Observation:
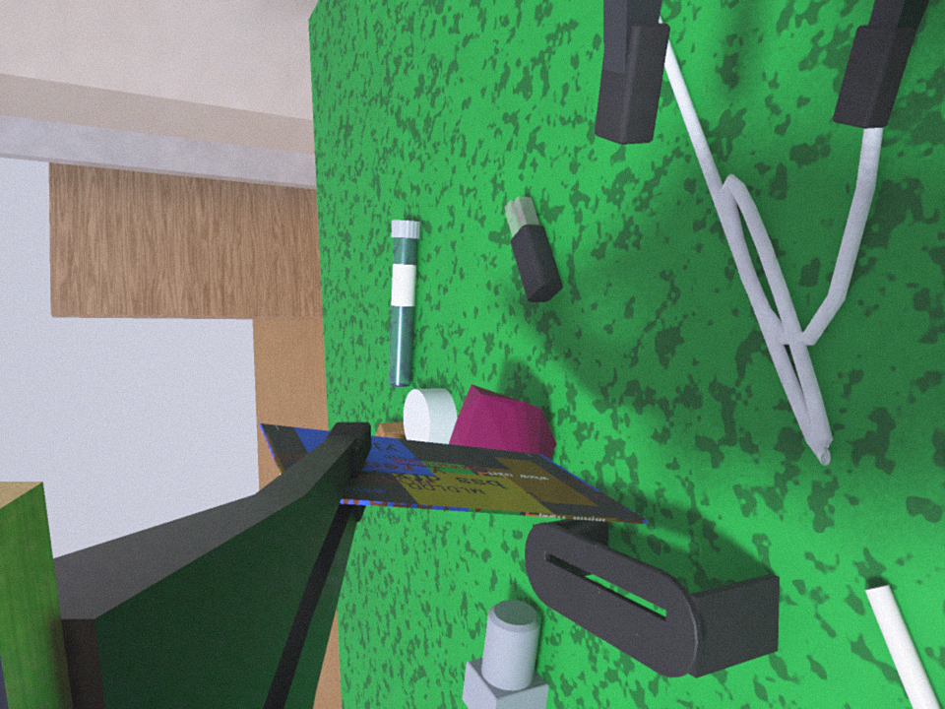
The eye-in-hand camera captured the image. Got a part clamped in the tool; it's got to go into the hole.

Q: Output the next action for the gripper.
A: Swing the part's tail end 11° toward the bottom of the picture, pivoting on its leading end. Turn it 8° anticlockwise, as seen from its tail end. Move the part 27.2 mm toward the bottom of the picture and 23.4 mm further from the camera. Then slide it straight in.
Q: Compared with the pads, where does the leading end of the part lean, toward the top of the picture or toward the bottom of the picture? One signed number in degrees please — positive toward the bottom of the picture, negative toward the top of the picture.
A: 13
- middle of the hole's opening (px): (598, 582)
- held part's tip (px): (588, 484)
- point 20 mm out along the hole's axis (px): (543, 594)
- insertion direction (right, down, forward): [0.87, -0.01, 0.49]
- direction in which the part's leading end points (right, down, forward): [0.90, 0.15, 0.41]
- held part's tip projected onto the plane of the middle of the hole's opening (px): (626, 479)
